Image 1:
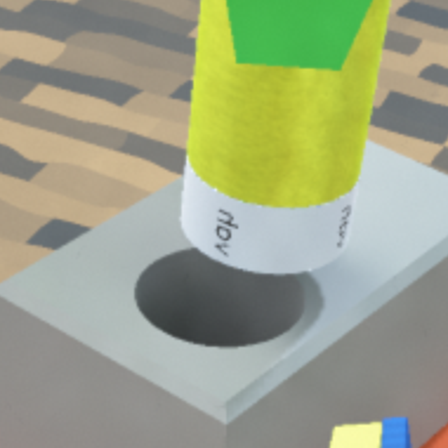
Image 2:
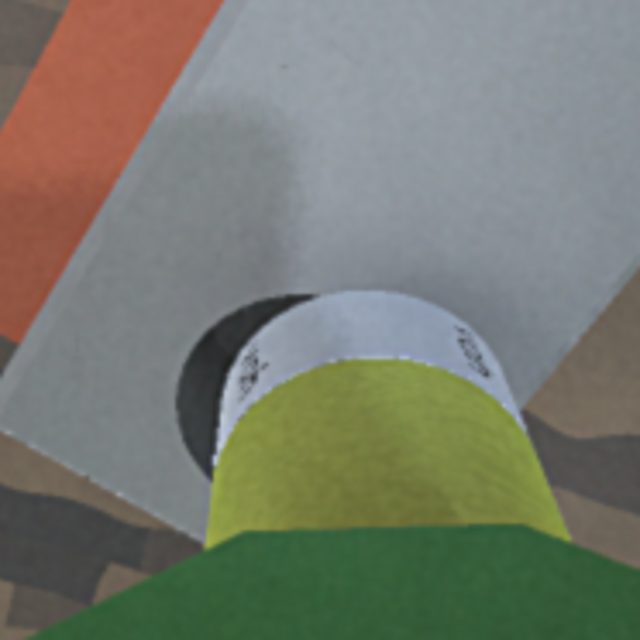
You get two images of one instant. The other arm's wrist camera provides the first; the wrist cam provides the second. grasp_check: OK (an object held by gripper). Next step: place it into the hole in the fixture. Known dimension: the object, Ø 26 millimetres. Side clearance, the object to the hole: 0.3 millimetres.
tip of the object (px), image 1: [265, 227]
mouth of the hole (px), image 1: [220, 294]
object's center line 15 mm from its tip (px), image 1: [276, 141]
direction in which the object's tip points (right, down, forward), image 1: [-0.10, 0.77, 0.63]
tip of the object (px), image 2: [364, 418]
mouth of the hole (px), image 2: [304, 411]
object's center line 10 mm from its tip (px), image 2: [373, 488]
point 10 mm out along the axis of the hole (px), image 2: [301, 472]
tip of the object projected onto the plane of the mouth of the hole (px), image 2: [360, 364]
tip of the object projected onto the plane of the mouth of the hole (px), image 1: [260, 278]

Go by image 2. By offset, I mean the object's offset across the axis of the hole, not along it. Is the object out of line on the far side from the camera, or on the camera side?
On the camera side, 5.6 mm.

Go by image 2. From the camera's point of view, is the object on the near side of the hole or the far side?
The near side.
